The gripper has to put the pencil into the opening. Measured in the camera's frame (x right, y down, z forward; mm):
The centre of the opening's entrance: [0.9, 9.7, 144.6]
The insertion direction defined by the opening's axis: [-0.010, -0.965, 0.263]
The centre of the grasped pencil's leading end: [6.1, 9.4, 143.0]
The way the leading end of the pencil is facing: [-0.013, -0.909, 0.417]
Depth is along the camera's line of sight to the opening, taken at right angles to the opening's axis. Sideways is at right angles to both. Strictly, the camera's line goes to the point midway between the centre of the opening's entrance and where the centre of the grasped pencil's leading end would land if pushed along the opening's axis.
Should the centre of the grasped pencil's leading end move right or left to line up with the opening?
left
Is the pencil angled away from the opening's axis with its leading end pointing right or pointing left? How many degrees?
0°
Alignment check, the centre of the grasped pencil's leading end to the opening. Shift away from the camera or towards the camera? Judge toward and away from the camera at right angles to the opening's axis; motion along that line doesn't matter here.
away
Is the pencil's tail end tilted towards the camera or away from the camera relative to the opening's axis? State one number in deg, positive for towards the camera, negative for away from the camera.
9
